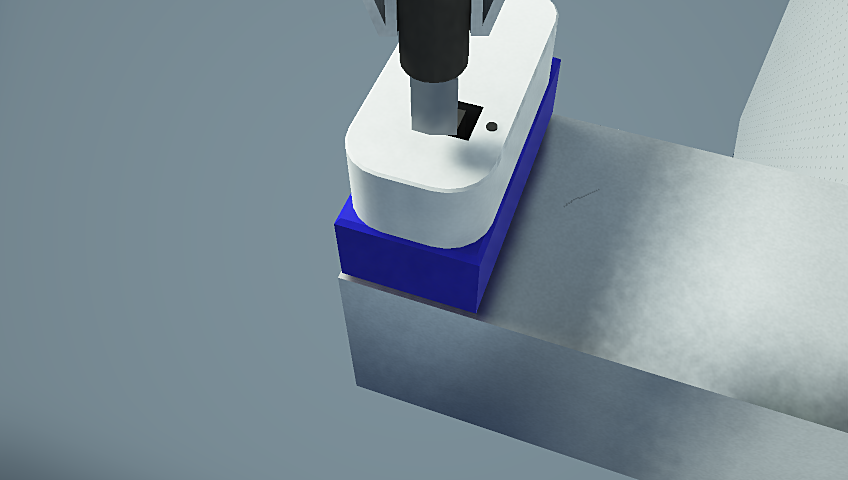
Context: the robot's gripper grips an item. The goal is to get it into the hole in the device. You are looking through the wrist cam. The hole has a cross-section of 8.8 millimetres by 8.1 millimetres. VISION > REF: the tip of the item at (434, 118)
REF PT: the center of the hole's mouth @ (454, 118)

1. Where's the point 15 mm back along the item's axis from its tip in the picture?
(434, 45)

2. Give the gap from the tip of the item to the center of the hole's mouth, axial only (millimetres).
5.7

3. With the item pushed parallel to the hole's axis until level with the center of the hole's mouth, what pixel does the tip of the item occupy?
(434, 143)

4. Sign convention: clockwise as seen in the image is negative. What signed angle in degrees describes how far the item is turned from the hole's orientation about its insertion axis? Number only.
20

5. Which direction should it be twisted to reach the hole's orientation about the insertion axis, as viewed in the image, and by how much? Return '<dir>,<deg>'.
clockwise,20

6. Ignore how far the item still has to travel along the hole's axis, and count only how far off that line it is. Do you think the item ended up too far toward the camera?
Yes

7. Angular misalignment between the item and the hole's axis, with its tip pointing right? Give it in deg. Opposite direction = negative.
0

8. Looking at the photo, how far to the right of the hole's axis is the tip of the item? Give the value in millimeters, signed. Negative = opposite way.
-3.4

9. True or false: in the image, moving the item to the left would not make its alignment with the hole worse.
False

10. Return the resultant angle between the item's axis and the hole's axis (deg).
1
